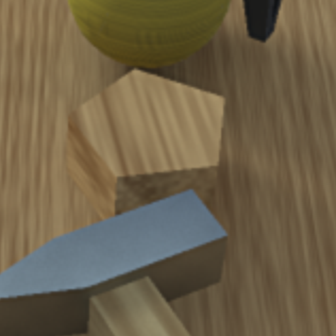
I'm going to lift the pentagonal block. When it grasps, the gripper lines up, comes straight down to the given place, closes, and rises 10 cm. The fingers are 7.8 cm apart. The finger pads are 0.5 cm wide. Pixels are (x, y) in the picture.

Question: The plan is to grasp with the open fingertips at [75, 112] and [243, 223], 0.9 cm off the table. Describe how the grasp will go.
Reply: It's held firmly, and lifts cleanly.
